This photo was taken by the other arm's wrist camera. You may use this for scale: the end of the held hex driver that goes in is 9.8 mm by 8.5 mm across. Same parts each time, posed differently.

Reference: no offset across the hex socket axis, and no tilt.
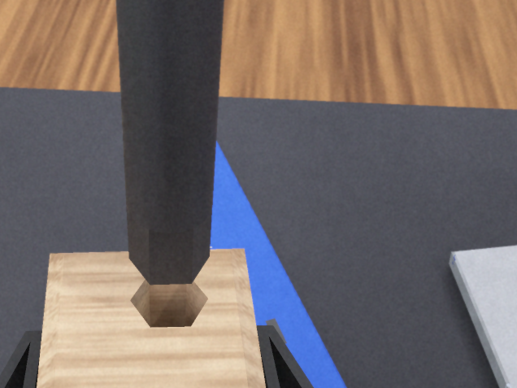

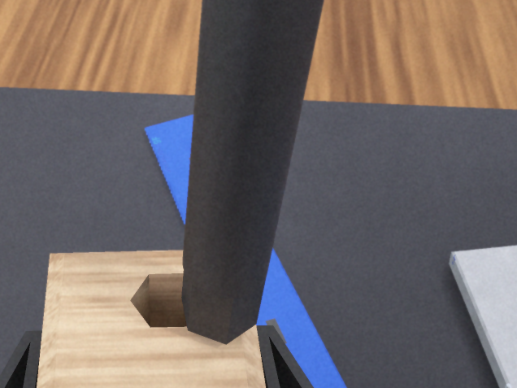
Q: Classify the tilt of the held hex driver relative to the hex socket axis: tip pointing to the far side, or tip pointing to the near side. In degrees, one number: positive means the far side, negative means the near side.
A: 3
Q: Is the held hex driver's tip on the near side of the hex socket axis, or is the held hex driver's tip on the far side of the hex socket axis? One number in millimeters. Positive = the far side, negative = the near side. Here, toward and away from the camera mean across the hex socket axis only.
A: -2.8
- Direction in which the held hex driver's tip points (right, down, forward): [0.00, 0.69, 0.72]

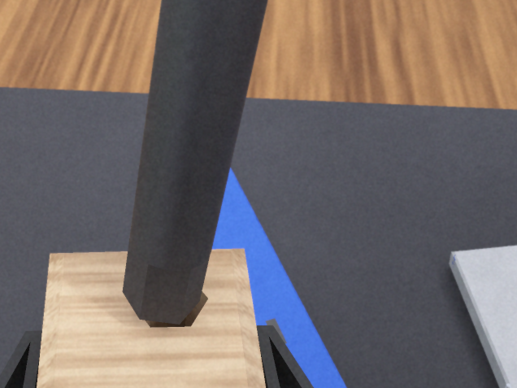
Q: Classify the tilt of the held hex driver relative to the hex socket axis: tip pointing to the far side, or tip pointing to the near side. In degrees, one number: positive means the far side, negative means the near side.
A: -5
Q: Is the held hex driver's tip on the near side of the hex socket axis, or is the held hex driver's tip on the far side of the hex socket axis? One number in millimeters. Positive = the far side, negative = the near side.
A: -1.2
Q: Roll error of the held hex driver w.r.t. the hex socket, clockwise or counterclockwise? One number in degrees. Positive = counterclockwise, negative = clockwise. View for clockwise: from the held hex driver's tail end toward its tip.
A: -5
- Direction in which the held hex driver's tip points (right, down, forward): [-0.10, 0.78, 0.61]

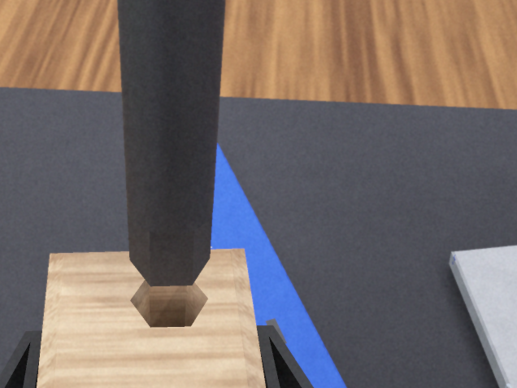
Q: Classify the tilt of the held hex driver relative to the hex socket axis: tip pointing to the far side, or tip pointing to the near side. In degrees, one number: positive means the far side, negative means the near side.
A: 0
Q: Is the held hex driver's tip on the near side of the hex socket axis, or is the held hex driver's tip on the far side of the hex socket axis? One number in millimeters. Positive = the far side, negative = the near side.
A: 0.0
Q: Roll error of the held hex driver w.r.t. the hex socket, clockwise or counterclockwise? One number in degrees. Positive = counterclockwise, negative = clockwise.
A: 0
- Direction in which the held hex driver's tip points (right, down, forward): [0.03, 0.73, 0.68]

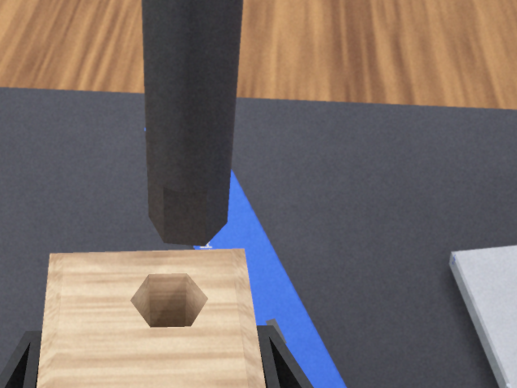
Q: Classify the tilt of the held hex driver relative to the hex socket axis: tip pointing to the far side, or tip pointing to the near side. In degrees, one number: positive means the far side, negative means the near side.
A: 1
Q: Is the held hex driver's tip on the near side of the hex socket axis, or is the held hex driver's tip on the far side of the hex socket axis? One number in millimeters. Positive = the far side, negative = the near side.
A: 4.7
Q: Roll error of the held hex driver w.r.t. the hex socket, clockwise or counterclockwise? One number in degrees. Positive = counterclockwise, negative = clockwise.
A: -9
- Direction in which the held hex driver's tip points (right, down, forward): [0.04, 0.73, 0.69]

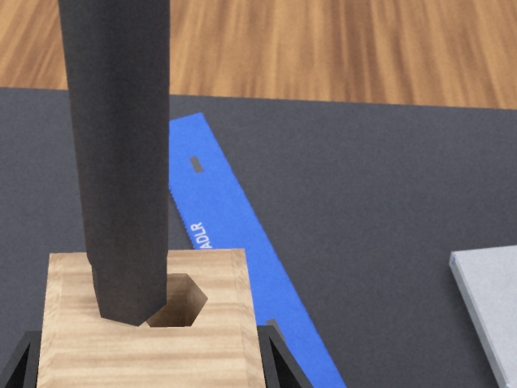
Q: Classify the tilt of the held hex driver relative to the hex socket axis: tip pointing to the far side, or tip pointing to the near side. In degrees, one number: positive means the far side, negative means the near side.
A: 3
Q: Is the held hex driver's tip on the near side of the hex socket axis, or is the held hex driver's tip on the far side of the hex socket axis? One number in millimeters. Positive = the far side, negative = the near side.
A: 0.1
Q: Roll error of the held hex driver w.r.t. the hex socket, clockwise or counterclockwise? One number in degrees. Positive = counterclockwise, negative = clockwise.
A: -18
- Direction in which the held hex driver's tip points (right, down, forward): [0.03, 0.70, 0.72]

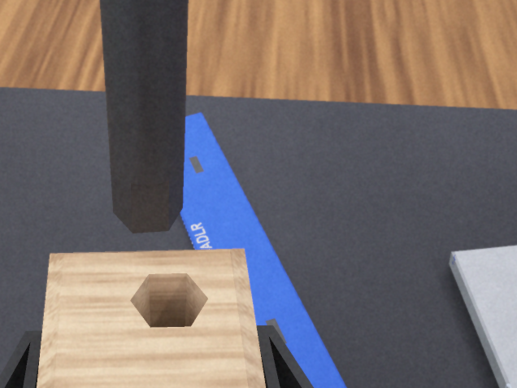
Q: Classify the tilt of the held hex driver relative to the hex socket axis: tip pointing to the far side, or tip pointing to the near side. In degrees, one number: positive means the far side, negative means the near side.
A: 0
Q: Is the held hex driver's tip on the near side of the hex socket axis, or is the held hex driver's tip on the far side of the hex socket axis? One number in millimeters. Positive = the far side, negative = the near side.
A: 13.9
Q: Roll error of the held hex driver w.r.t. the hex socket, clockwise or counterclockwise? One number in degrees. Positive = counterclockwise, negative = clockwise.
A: 3
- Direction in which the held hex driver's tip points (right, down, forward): [0.03, 0.73, 0.68]

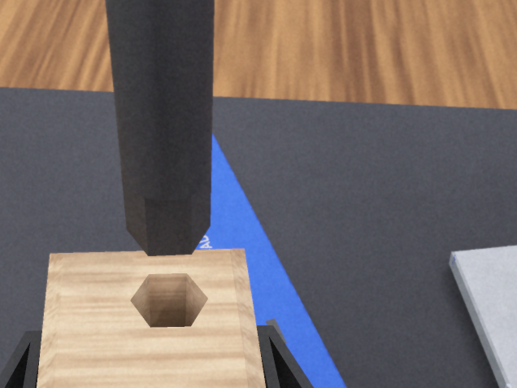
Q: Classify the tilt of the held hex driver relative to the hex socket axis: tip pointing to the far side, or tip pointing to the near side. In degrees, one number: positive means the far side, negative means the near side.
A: 1
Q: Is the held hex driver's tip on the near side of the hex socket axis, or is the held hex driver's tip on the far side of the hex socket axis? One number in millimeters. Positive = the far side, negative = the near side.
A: -0.1
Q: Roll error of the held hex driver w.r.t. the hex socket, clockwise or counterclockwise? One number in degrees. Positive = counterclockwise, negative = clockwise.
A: 0
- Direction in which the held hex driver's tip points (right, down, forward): [0.06, 0.72, 0.69]
